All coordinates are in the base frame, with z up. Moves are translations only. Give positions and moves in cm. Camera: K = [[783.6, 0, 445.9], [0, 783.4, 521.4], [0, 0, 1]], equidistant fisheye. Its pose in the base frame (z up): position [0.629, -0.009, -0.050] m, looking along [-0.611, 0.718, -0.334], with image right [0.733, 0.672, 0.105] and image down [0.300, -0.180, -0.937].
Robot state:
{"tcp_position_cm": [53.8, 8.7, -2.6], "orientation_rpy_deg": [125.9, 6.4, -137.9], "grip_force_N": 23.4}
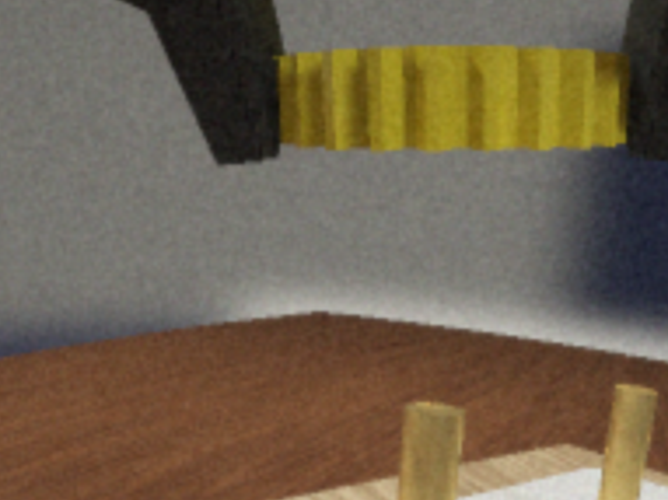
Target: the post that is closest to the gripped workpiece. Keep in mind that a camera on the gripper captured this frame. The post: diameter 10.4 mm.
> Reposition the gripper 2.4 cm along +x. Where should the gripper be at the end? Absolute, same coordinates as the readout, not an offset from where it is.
[56.2, 8.7, -2.6]
